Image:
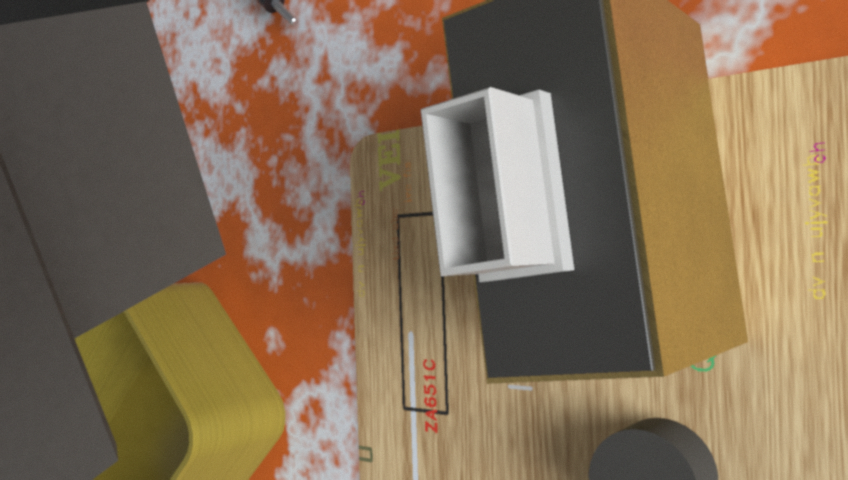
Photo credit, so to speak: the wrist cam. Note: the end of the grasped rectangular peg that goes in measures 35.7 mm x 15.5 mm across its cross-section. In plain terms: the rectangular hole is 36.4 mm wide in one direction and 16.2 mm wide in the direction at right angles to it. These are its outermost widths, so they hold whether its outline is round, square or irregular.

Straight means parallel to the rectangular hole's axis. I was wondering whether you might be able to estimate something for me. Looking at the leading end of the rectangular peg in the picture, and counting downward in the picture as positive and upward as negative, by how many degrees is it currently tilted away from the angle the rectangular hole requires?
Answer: -21°
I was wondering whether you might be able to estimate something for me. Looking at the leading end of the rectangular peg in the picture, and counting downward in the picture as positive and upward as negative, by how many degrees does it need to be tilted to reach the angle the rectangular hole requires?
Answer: +21°
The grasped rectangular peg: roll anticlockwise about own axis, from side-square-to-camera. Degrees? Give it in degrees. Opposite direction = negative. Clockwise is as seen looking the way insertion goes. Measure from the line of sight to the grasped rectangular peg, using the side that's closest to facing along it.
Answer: -7
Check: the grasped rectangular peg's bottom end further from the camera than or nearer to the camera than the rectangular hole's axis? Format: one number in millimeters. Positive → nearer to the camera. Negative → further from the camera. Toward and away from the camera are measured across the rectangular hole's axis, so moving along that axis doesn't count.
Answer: 0
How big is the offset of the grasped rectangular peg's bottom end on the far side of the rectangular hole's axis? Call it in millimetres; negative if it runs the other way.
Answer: 0
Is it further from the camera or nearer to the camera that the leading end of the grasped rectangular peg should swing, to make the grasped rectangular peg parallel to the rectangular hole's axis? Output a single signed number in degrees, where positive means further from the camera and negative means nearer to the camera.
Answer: -8
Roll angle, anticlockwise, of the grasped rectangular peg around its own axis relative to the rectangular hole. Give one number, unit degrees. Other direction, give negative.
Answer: -8
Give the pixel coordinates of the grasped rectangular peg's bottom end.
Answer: (151, 139)
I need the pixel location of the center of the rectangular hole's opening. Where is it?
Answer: (464, 183)
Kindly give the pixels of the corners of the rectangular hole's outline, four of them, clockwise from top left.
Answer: (426, 114), (484, 96), (504, 259), (444, 268)
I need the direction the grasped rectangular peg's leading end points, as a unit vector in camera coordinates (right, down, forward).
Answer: [0.49, -0.37, 0.79]
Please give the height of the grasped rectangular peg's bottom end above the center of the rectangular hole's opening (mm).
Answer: 80 mm
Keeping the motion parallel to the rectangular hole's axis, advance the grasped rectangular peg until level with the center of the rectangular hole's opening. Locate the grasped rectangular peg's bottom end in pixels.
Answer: (463, 176)
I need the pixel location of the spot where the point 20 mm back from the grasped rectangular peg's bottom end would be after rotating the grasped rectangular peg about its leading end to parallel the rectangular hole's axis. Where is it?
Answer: (6, 122)
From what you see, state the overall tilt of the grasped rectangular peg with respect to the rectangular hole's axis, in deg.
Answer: 22°
